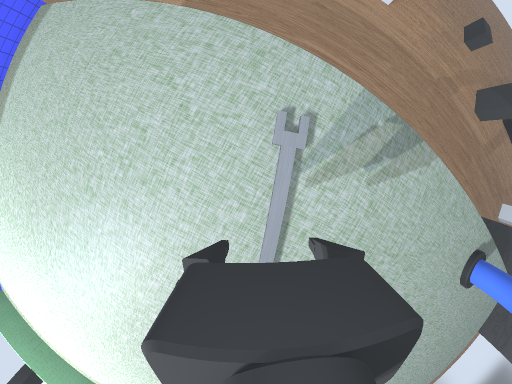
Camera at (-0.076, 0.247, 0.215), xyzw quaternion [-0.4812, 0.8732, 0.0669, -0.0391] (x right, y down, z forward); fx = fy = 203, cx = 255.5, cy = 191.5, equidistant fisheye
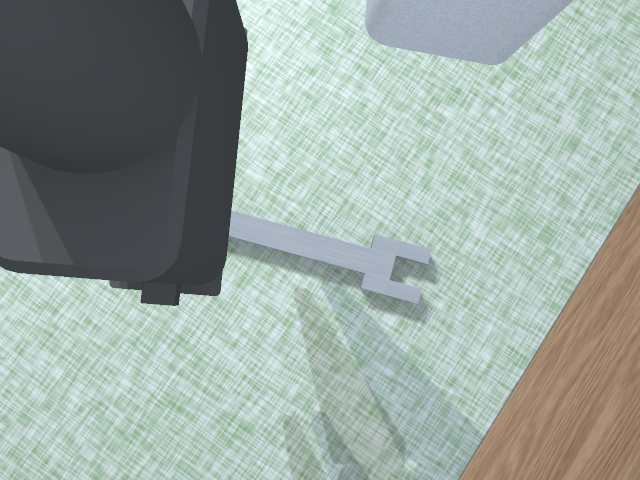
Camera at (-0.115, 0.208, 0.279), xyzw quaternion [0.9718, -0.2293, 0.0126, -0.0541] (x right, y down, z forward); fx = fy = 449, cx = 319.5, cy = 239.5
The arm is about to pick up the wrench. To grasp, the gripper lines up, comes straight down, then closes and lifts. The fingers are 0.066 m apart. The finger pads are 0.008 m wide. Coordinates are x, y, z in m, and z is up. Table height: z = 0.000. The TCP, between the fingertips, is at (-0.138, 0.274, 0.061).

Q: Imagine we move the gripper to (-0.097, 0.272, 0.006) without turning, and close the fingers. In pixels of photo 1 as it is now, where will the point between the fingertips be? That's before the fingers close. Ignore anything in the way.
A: (246, 190)

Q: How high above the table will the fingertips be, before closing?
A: 0.006 m

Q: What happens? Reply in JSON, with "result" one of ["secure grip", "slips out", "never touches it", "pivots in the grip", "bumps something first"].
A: {"result": "bumps something first"}

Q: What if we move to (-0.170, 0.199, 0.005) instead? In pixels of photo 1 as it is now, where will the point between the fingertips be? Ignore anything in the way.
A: (336, 210)

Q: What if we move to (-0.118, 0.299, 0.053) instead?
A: (230, 236)

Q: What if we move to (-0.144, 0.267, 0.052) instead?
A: (278, 241)
